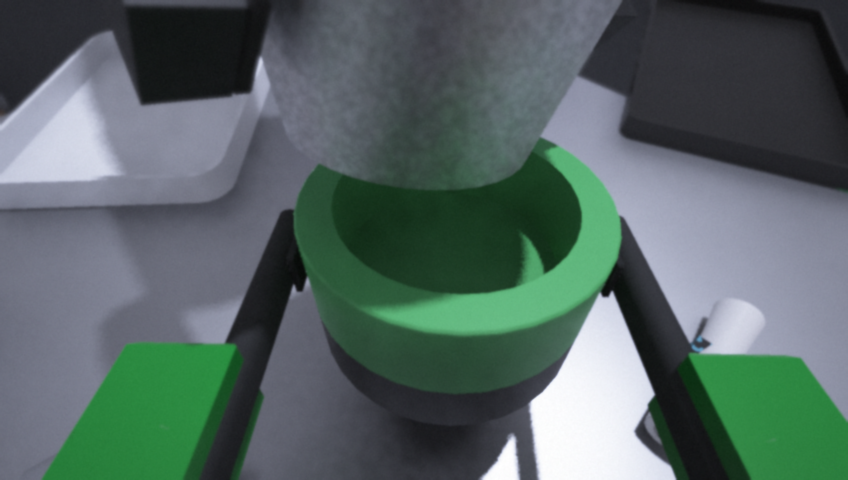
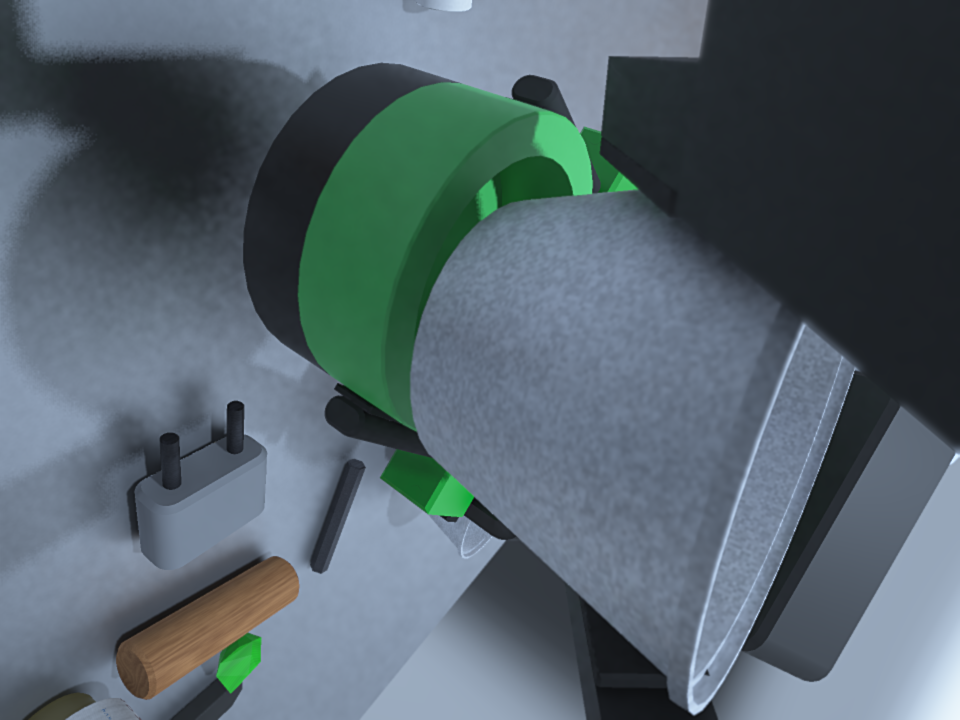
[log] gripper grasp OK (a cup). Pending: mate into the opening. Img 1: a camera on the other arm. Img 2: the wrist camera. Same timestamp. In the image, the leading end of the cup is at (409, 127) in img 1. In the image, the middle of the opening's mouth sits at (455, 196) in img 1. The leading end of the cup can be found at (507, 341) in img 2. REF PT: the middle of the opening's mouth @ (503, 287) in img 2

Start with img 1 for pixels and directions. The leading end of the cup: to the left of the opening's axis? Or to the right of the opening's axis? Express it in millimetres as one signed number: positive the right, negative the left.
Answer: -8.8
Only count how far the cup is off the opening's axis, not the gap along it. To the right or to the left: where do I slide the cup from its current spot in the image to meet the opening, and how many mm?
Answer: To the right, 8.8 mm
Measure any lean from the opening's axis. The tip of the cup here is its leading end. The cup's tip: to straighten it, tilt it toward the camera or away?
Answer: Away, by 8°.
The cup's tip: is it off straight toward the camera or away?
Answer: Toward, by 8°.
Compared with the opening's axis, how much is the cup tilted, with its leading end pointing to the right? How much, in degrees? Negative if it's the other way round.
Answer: -7
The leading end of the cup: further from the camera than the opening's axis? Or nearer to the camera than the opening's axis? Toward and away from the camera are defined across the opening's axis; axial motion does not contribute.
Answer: further
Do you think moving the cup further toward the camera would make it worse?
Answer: No
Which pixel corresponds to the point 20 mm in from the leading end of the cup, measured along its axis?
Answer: (424, 4)
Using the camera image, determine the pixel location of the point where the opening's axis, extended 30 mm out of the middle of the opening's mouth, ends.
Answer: (469, 22)
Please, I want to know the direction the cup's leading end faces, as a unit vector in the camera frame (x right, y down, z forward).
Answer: [-0.13, 0.79, 0.60]
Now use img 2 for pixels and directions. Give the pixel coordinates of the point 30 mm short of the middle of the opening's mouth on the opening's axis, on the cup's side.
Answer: (657, 362)
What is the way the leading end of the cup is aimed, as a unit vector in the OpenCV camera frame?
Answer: [-0.78, -0.29, 0.56]
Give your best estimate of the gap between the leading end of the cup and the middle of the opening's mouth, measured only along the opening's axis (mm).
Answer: 9.6 mm
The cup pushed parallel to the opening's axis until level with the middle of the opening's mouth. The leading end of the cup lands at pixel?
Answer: (460, 316)
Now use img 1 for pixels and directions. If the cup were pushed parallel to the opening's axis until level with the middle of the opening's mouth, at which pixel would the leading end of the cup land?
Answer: (410, 170)
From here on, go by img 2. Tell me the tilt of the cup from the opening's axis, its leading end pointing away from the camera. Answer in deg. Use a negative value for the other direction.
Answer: +7
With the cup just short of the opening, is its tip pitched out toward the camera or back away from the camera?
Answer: Back away from the camera
